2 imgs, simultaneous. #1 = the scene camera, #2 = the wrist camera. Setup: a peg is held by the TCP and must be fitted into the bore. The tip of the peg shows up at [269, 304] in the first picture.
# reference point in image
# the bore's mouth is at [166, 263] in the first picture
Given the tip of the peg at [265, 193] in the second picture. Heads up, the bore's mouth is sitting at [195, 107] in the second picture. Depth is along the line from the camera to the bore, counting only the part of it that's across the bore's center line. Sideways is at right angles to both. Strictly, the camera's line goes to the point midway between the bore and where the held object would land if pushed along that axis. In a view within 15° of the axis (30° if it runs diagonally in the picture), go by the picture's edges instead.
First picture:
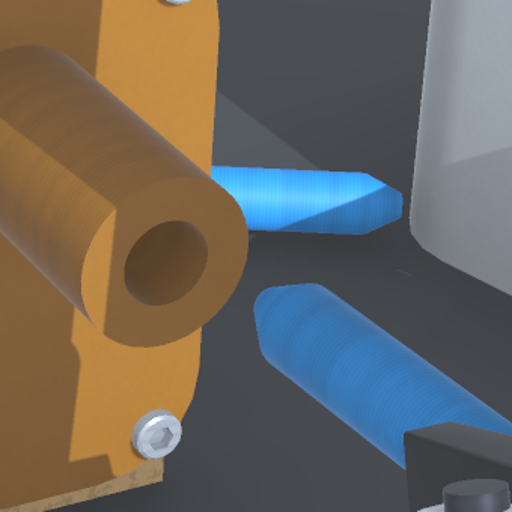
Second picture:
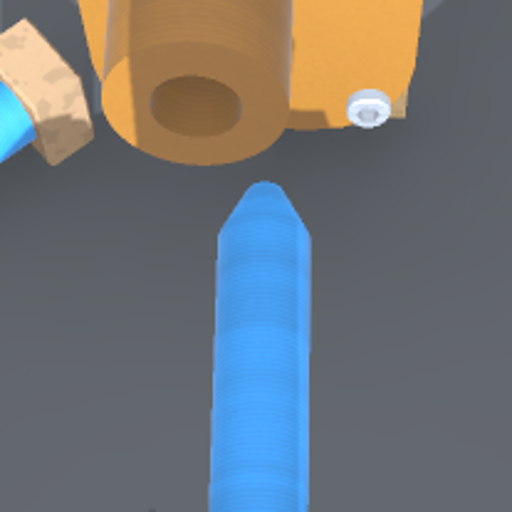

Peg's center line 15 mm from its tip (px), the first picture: [357, 370]
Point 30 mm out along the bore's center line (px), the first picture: [331, 416]
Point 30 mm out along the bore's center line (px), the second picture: [179, 399]
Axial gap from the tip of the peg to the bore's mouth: 8 mm
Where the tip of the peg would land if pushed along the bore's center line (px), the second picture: [268, 121]
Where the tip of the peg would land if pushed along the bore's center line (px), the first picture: [228, 267]
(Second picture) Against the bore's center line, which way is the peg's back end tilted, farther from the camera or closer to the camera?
Closer
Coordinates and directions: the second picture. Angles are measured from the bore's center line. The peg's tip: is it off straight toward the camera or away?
Away, by 3°.
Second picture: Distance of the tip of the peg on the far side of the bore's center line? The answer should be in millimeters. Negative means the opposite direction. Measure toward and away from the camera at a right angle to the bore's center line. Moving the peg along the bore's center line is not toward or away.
1
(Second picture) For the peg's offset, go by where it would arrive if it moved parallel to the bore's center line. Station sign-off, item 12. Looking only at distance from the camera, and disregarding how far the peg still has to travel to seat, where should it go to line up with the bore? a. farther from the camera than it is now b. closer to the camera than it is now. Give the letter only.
b
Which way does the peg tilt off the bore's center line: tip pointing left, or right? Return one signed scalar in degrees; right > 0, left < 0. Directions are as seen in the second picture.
-1
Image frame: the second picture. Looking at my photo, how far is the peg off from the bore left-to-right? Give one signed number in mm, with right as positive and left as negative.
+7 mm
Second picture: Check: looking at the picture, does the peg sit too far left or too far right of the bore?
Too far right
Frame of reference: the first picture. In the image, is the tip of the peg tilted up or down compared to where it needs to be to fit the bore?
down
